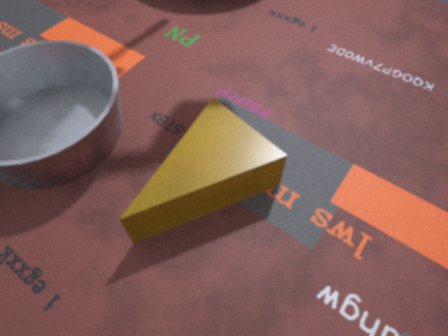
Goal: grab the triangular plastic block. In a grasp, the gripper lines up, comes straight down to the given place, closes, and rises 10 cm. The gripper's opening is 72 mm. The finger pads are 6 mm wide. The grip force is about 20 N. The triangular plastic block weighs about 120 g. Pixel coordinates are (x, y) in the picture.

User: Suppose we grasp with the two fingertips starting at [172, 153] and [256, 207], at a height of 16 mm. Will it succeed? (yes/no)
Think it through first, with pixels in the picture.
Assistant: Way in: clear.
The fingers overlap it by 21 mm from their tips.
Width at the pads: 46 mm
Once gripped, the pads press on it about 20° from head-on.
Weight: about 120 g
Center of mass: [210, 168], 5 mm horizontally from the middle of where it's gripped
The pads can hold that.
Answer: yes
